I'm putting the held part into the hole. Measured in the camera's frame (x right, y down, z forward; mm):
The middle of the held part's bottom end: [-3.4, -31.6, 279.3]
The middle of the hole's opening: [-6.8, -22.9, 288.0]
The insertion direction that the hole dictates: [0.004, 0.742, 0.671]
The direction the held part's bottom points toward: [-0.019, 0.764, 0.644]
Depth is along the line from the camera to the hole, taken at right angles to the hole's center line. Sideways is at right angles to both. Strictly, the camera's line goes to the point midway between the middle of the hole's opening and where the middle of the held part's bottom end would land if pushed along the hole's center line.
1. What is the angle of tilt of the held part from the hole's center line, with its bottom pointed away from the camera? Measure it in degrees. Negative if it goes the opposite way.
-2

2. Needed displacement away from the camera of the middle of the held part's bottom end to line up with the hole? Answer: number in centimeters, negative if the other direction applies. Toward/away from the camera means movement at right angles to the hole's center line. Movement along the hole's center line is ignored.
0.1

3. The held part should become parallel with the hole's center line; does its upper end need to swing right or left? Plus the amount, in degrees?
1° left

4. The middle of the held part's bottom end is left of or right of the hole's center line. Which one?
Right
